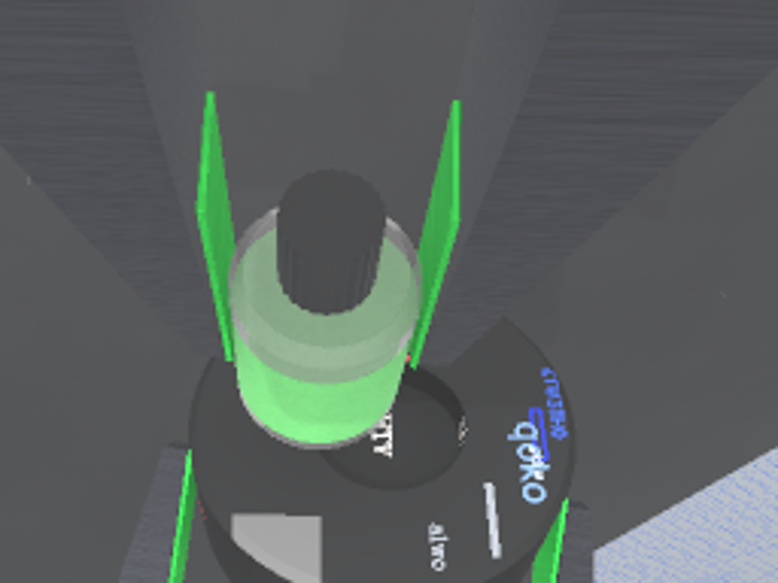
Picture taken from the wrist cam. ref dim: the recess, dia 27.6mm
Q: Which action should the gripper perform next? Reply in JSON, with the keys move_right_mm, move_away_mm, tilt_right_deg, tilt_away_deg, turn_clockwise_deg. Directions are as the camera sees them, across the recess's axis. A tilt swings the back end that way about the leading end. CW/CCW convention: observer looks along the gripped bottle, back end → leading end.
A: {"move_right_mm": 12.8, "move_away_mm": 2.3, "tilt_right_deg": -2, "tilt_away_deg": 10, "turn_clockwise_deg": 0}
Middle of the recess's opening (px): [388, 423]
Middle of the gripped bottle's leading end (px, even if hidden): [317, 380]
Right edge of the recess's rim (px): [466, 429]
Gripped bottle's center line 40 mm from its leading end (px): [330, 236]
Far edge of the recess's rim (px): [392, 361]
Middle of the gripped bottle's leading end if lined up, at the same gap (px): [395, 375]
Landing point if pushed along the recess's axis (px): [316, 428]
